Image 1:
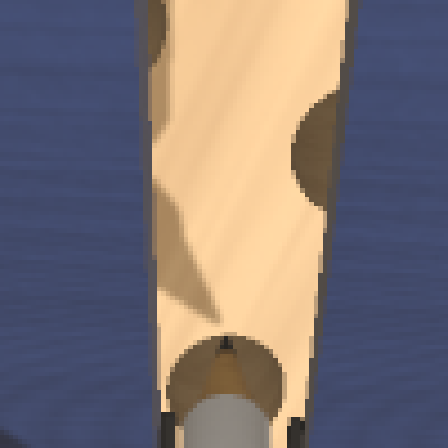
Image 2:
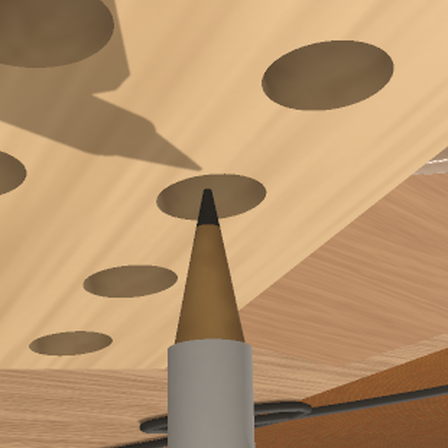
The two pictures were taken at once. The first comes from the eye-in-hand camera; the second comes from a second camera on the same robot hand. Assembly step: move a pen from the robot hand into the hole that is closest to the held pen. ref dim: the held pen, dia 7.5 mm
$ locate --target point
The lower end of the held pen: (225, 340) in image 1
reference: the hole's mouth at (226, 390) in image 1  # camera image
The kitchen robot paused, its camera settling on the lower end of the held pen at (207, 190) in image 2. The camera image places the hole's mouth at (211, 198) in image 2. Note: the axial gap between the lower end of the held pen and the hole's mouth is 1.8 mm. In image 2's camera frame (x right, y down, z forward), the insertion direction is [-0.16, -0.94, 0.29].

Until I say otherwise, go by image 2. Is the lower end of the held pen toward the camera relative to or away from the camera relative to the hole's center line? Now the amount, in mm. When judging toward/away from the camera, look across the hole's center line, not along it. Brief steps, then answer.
Image 2: leading end at (207, 190), hole at (211, 198)
Image 1: leading end at (225, 340), hole at (226, 390)
Let g be the gap along the axis, d the offset away from image 2's camera, and s the offset to the right in image 2
s ≈ -0.3 mm
In image 2 it looks -0.8 mm out along the axis: 0.91 g + 0.41 d = -0.8
In image 1 it looks -4.2 mm out along the axis: 0.48 g + 0.86 d + 0.17 s = -4.2
Solving: g = 1.7 mm, d = -5.8 mm
Final answer: 5.8 mm toward
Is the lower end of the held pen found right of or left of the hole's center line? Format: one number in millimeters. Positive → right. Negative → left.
-0.3
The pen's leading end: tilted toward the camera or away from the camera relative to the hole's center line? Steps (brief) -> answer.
If it were straight, the pen would be seen about 65° from end-on
It's seen about 68° from end-on
Its back end leans 68 - 65 = 3° away from the camera, so its leading end points toward the camera
Final answer: Toward
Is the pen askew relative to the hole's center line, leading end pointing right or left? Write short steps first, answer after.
Leading end at (207, 190)
20 mm back along its center line: (210, 400)
If it were straight, that would be at (232, 396)
The difference has a component of 22.1 px left
At about 11.46 px/mm, that's 22.1 / 11.46 = 1.9 mm
Its back end leans asin(1.9 / 20) = 5° that way, so its leading end points right
Final answer: Right
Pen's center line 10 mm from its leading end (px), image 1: (225, 400)
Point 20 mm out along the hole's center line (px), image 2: (235, 392)
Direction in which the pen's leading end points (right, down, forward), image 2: [-0.06, -0.96, 0.27]
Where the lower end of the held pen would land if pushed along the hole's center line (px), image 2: (205, 173)
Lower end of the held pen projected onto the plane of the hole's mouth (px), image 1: (223, 330)
